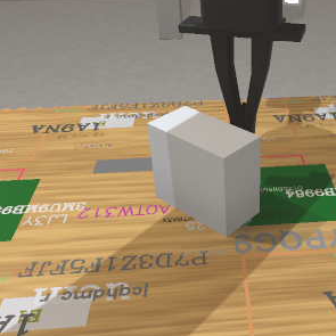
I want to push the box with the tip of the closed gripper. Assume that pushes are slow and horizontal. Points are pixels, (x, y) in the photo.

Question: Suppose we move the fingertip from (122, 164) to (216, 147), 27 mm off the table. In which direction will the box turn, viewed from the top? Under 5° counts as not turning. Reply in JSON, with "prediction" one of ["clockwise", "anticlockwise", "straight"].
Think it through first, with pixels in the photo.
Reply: In the photo, it goes mostly right.
The center of mass is at (204, 168). Projected to the push's height, it's at (205, 175).
The push's line passes above the center of mass.
Pushing right, above the center of mass, turns it clockwise.
Answer: {"prediction": "clockwise"}
